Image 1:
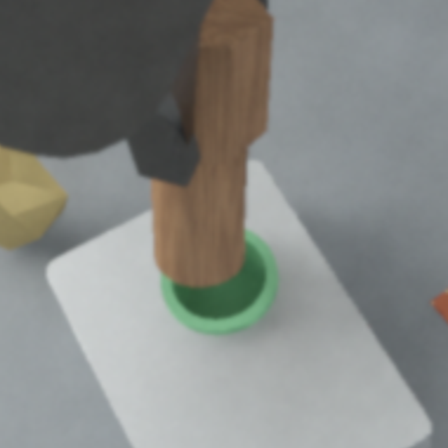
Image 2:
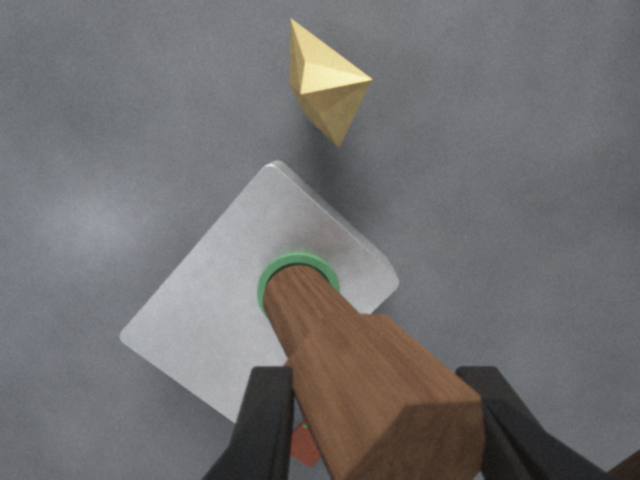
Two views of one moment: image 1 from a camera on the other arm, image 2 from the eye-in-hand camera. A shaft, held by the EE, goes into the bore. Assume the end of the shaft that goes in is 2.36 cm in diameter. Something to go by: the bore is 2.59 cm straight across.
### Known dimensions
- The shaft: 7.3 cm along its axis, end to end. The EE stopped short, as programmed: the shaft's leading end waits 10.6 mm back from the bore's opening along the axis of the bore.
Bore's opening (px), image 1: (218, 276)
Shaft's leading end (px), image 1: (199, 254)
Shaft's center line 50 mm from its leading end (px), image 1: (199, 94)
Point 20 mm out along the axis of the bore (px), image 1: (207, 239)
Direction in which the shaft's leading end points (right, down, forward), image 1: [-0.11, 0.75, 0.65]
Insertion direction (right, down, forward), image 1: [0.00, 0.48, 0.88]
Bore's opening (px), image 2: (298, 294)
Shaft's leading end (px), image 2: (295, 297)
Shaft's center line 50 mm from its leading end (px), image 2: (361, 387)
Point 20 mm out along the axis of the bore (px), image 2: (295, 319)
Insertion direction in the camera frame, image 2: [0.00, -0.27, 0.96]
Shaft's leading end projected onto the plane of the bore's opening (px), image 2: (297, 285)
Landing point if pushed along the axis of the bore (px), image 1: (205, 273)

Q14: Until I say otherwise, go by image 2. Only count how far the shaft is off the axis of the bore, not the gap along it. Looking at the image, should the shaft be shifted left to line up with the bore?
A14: No

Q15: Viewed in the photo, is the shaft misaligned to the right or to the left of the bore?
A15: Left

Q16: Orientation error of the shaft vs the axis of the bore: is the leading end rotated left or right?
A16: Left

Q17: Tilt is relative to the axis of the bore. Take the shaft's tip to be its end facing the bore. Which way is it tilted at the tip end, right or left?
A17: left

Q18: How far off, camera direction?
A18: 3.6 mm too close to the camera.

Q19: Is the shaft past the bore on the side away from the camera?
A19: No

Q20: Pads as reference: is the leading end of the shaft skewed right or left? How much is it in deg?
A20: Left, 21°

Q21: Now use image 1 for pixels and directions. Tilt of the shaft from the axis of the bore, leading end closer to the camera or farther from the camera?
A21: Closer

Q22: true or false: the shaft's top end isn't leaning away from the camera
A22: false
